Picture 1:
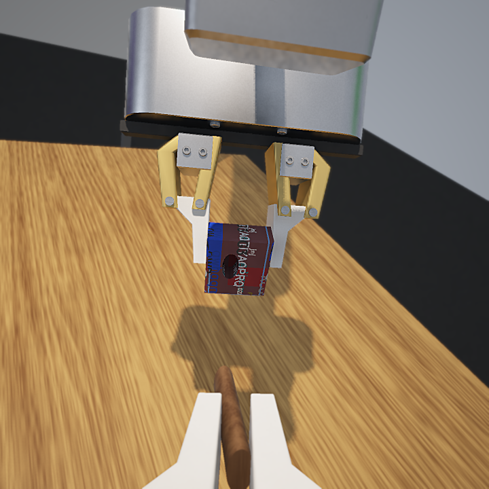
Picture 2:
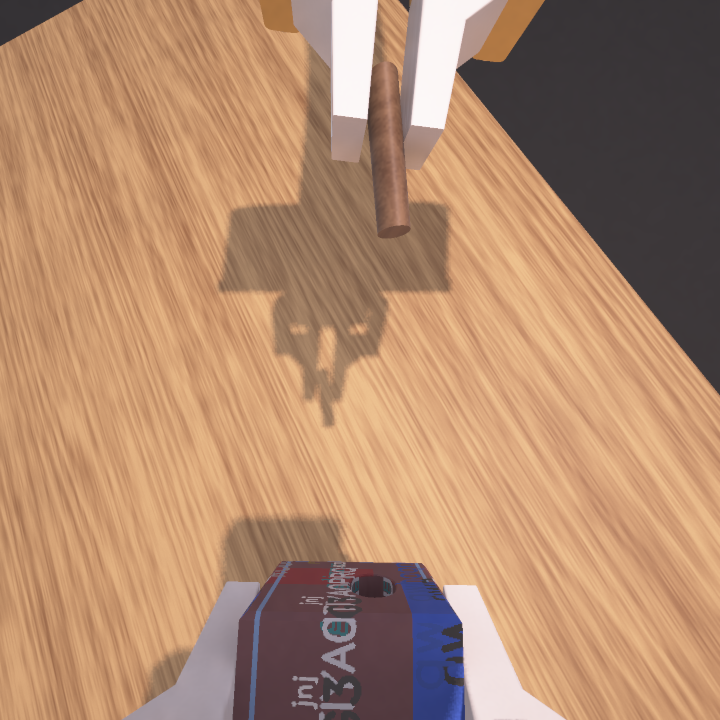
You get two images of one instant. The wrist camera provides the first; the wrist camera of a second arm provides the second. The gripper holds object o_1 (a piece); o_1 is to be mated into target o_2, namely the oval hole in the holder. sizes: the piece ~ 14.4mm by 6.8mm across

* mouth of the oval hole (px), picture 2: (372, 584)
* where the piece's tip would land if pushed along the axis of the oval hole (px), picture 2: (392, 590)
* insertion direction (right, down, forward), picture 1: [-0.05, -0.55, 0.83]
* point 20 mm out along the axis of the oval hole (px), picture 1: (230, 292)
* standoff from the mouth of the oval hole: 71 mm
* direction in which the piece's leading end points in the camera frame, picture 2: [0.09, 0.99, 0.09]

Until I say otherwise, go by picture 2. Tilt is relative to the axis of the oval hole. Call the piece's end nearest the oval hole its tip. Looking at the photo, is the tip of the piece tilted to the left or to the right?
To the right.

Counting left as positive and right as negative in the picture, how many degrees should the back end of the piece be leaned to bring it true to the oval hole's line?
-5°
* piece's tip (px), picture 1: (223, 383)
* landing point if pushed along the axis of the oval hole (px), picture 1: (224, 260)
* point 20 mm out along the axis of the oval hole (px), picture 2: (373, 476)
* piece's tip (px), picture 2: (393, 232)
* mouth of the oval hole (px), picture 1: (230, 267)

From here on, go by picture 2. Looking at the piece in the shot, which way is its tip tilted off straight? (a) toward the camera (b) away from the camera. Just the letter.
b
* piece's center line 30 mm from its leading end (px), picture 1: (239, 468)

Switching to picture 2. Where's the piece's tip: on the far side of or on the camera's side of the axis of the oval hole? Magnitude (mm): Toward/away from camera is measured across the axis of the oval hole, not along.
camera's side, 4 mm

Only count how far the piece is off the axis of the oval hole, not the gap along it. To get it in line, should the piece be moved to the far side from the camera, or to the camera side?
To the far side from the camera, 4 mm.
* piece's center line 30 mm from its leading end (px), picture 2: (381, 85)
